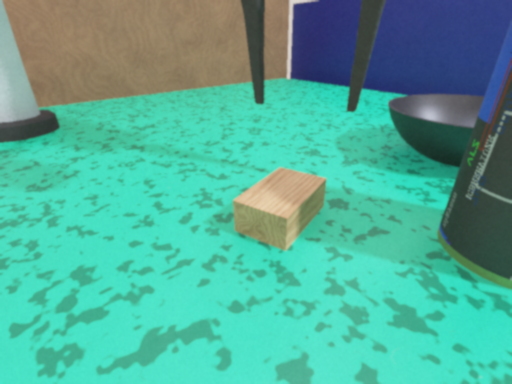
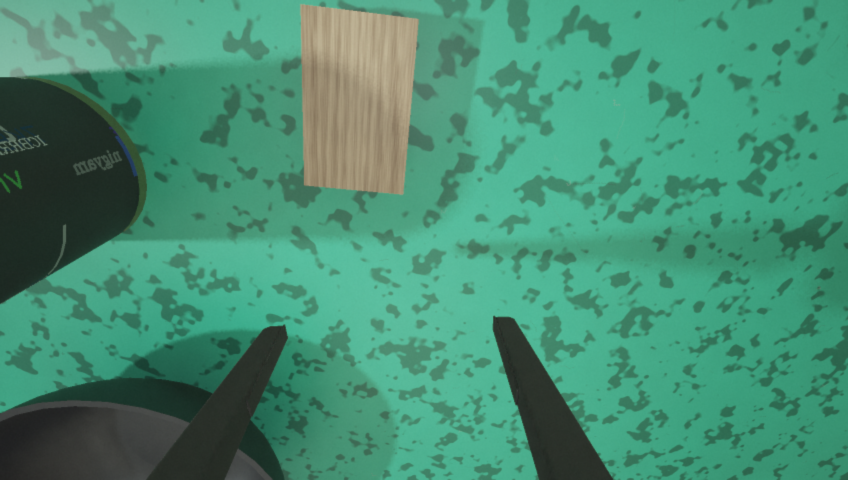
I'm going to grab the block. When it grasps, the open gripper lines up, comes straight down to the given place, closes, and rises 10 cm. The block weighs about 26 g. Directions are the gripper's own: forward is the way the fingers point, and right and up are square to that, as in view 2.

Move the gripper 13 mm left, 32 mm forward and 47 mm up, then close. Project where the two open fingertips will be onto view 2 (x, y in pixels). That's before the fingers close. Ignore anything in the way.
(251, 157) and (442, 151)

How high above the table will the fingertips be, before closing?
26 mm

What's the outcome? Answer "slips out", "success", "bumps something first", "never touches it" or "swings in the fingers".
never touches it

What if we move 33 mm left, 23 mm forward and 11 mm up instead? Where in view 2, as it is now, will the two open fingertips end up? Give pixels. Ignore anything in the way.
(205, 267) and (387, 260)

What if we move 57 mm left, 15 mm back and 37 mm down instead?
(111, 463) and (316, 454)
